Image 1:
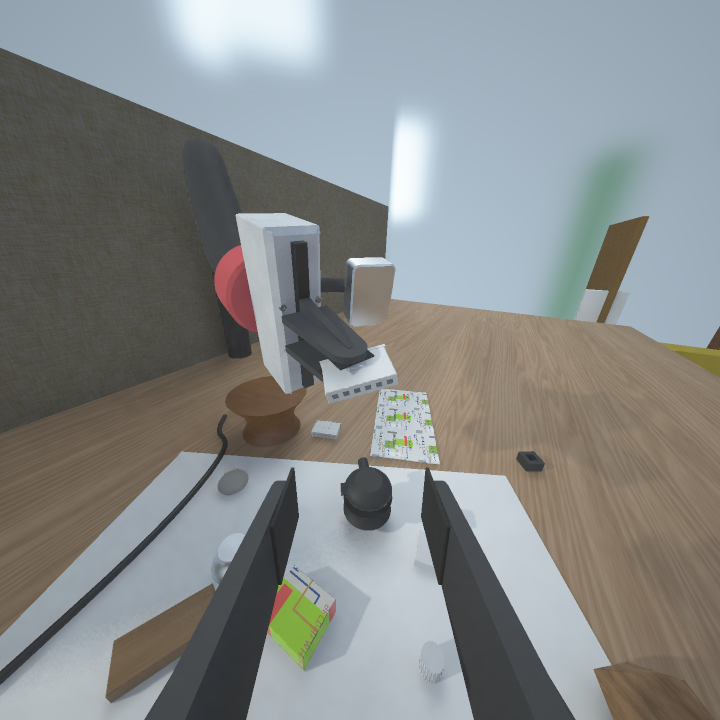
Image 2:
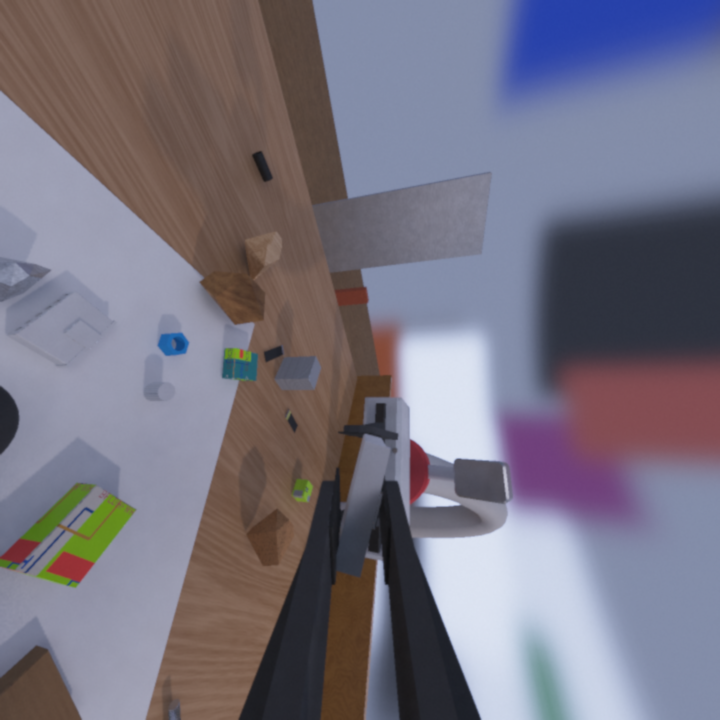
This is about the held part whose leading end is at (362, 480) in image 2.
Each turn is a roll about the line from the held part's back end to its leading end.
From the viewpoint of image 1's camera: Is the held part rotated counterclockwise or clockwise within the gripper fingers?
counterclockwise
